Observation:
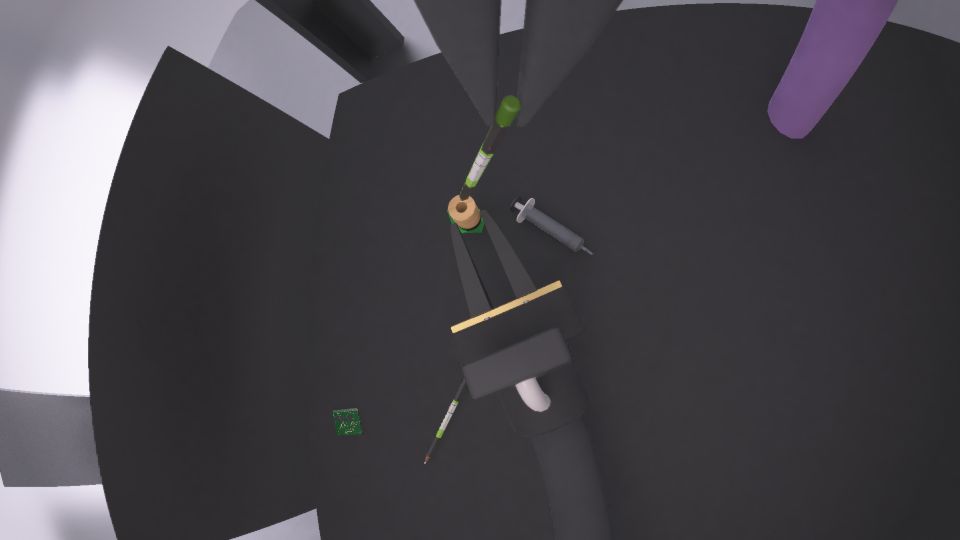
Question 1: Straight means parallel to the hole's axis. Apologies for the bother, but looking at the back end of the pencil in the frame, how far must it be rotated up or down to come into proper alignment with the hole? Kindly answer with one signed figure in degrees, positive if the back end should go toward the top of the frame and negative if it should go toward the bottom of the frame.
+7°
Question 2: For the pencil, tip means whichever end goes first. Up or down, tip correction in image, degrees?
Down 7°
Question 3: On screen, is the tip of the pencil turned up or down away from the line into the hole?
up
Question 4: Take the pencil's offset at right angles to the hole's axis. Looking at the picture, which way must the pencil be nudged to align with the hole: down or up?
Up
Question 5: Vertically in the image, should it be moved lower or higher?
Higher
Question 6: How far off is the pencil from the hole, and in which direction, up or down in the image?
3.4 mm down
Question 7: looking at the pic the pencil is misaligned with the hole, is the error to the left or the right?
to the right
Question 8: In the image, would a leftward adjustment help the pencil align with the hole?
Yes
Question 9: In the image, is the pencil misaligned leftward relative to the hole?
No
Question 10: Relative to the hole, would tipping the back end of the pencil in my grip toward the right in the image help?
No
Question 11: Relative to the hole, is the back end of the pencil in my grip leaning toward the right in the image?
Yes
